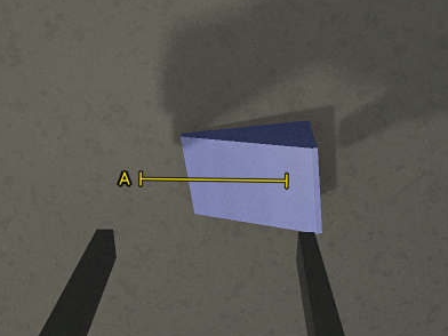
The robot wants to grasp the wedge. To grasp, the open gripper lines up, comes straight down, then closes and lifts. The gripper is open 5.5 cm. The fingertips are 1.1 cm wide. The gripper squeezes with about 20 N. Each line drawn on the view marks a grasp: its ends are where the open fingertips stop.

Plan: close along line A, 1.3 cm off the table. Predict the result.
A finger hits the wedge on the way in.
